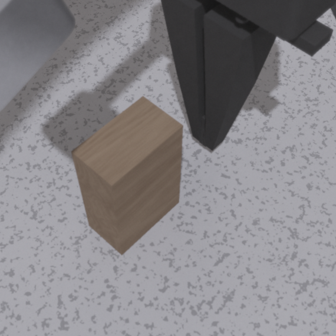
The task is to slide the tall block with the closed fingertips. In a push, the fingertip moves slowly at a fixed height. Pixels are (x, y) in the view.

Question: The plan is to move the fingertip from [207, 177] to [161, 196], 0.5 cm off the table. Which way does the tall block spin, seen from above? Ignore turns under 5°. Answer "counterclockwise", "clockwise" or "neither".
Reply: neither
